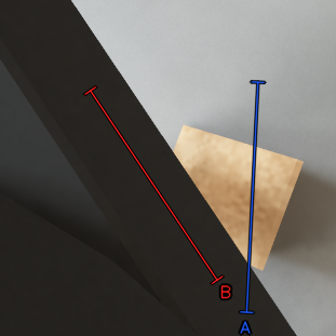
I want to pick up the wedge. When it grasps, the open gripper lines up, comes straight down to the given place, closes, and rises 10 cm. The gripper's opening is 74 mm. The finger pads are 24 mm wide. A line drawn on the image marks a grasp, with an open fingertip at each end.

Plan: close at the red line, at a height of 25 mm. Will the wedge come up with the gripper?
No
